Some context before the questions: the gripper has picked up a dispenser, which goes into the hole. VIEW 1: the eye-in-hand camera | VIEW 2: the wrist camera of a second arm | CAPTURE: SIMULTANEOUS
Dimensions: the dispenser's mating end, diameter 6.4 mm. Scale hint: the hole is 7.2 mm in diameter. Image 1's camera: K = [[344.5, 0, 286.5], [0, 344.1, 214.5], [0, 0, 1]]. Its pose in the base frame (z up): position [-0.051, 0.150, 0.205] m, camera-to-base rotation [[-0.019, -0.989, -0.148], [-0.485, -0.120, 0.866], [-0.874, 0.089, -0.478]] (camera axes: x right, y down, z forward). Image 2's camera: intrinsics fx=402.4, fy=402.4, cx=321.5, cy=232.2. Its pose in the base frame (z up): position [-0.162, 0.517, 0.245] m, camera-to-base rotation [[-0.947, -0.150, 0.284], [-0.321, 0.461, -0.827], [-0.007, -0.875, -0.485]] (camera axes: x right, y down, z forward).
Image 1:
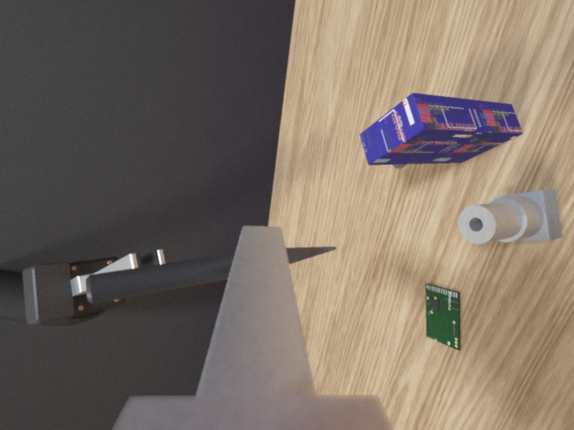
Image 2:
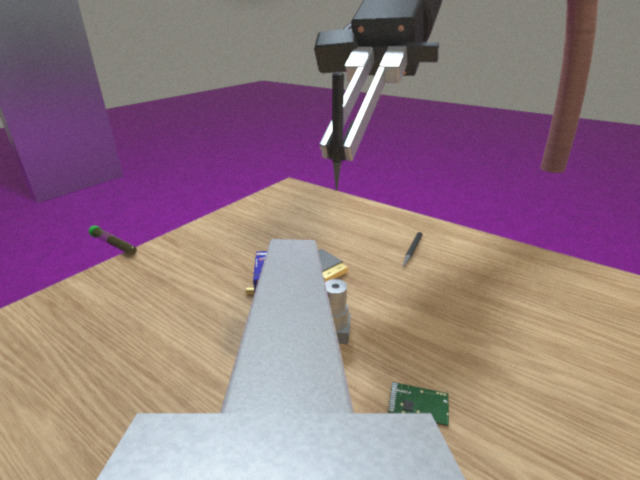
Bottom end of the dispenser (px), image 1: [335, 248]
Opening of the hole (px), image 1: [475, 224]
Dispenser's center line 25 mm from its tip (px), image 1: [276, 257]
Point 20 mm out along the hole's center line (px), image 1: [449, 228]
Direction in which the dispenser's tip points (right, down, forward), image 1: [0.87, -0.09, 0.48]
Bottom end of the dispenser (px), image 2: [336, 190]
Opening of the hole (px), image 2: [335, 286]
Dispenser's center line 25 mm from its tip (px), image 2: [337, 158]
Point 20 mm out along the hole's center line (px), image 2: [335, 266]
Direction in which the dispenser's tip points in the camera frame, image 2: [0.00, 0.87, 0.49]
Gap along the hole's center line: 87.1 mm
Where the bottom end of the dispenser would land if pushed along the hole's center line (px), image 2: [335, 286]
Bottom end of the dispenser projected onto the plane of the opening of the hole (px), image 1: [475, 224]
